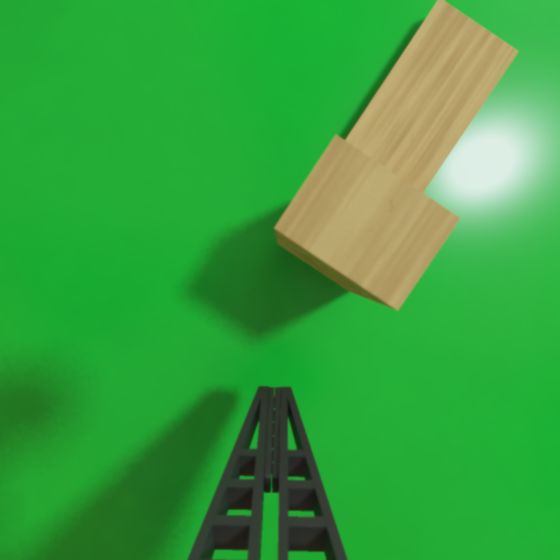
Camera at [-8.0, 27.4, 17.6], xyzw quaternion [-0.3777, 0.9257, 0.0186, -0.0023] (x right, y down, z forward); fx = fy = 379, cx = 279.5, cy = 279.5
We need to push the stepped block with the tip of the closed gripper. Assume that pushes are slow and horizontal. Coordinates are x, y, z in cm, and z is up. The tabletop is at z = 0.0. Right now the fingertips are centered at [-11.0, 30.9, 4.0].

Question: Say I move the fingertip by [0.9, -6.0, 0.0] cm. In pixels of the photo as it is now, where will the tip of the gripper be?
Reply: [375, 258]

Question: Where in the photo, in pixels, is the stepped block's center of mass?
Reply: [370, 191]

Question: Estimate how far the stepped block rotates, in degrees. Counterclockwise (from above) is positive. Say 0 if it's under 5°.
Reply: 10
